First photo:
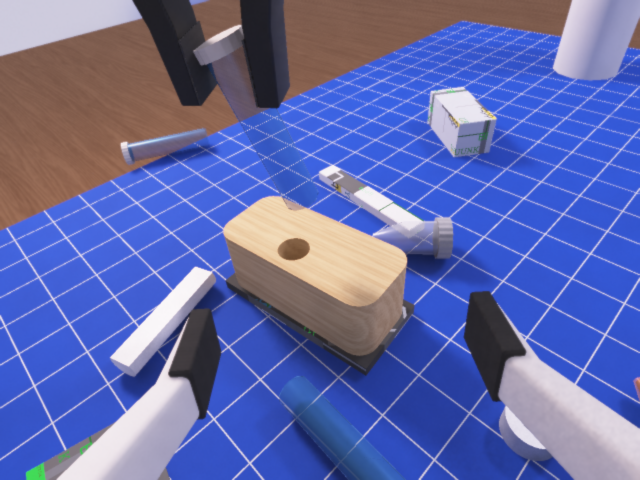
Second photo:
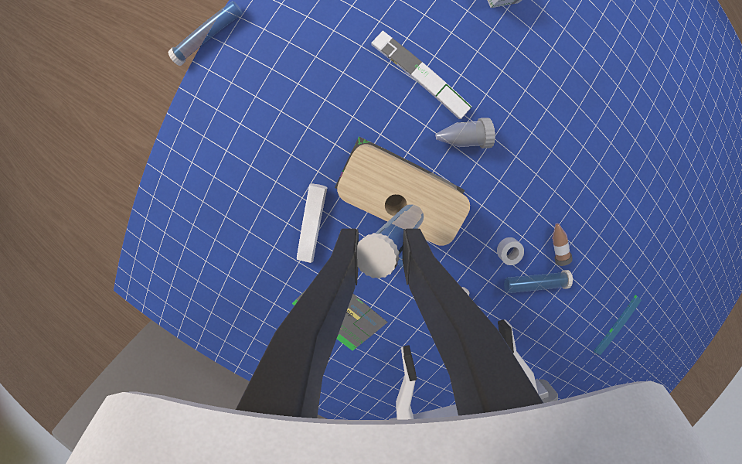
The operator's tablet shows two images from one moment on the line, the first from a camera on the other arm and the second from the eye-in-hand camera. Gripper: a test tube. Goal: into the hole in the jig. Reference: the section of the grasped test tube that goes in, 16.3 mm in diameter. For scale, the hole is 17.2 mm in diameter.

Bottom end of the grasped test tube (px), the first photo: (303, 200)
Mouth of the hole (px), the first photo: (293, 248)
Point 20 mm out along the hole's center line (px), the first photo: (289, 219)
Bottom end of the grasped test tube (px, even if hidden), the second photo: (412, 216)
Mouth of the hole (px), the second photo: (395, 205)
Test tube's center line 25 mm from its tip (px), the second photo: (402, 226)
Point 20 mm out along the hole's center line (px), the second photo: (398, 211)
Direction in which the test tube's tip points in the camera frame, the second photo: [0.34, -0.29, 0.90]
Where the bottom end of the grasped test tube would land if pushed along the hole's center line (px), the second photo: (406, 205)
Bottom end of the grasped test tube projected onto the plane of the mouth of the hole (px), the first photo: (309, 250)

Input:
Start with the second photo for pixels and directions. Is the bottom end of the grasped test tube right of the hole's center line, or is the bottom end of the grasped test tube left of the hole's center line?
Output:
Right

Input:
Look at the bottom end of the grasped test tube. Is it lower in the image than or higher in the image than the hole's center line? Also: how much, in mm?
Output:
0 mm

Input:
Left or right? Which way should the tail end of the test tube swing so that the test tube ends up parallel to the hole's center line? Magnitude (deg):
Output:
20° right

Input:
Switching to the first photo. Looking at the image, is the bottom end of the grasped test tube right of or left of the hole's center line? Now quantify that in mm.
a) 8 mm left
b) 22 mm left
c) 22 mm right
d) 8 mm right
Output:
d

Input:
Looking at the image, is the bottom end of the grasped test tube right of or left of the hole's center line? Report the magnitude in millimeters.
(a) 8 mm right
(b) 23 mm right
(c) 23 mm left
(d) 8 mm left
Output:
a
